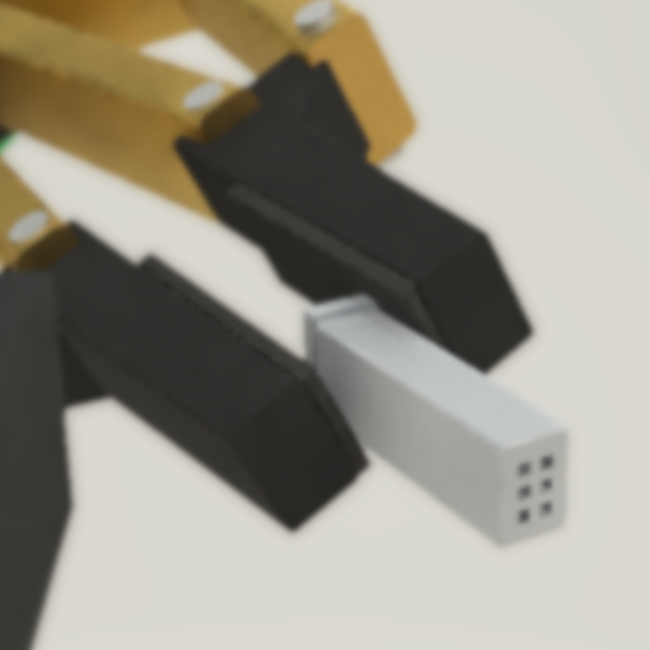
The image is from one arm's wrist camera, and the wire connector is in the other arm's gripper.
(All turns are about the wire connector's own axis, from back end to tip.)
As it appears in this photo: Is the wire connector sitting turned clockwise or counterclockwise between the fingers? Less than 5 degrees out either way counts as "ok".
clockwise
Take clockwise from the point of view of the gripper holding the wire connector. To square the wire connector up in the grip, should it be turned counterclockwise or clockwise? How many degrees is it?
clockwise, 27 degrees
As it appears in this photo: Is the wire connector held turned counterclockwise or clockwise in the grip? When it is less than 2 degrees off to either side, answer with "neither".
clockwise
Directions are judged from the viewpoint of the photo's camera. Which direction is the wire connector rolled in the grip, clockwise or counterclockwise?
clockwise
